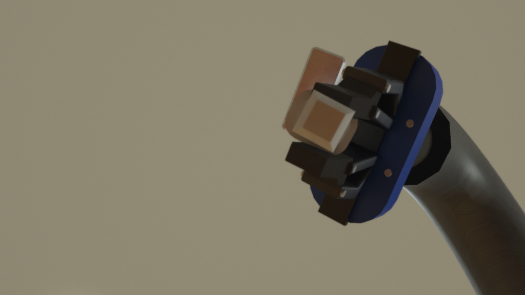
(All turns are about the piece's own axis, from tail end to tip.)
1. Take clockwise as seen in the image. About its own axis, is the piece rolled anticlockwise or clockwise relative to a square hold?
clockwise

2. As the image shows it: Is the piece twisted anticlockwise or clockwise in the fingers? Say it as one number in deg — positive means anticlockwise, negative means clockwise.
-7

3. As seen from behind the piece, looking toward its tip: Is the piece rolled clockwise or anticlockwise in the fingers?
anticlockwise

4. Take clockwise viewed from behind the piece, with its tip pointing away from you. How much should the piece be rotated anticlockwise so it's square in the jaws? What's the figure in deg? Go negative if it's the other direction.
-7

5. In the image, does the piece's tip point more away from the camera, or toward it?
toward
